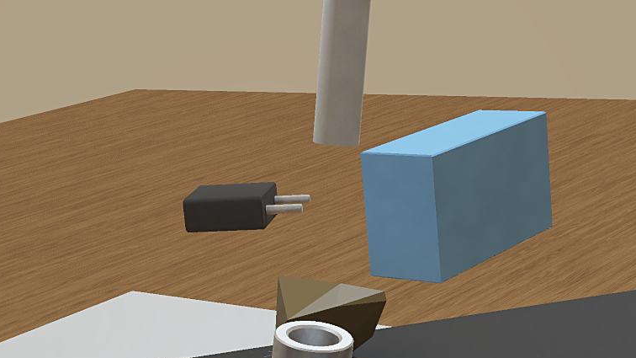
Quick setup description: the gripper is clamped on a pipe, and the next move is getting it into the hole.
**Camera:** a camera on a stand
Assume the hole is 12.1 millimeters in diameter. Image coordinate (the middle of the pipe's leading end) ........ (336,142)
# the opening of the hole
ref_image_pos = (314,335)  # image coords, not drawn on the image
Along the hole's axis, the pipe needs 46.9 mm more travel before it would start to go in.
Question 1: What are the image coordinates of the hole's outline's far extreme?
(315,326)
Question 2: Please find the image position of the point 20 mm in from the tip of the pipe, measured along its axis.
(342,54)
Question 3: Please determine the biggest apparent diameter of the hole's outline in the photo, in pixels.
51 px
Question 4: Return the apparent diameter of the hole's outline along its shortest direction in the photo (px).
19 px
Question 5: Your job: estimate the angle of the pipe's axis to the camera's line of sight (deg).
82°
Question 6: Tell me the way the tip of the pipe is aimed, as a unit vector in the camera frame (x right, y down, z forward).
[-0.07, 0.98, 0.19]
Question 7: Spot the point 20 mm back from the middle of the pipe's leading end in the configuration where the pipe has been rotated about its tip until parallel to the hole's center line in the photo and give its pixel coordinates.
(345,56)
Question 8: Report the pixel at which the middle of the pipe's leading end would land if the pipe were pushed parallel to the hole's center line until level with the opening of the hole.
(315,334)
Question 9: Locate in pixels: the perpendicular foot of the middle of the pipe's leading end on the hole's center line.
(335,143)
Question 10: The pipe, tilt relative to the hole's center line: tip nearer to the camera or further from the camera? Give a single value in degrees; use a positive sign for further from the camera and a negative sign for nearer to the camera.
-7
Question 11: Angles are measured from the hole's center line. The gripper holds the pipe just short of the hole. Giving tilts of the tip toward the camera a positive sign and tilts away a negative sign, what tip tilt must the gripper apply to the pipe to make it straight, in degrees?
-7°
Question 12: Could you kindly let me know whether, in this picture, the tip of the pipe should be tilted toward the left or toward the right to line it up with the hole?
The tip should be tilted toward the left.
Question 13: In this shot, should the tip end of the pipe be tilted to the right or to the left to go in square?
It should be tilted to the left.
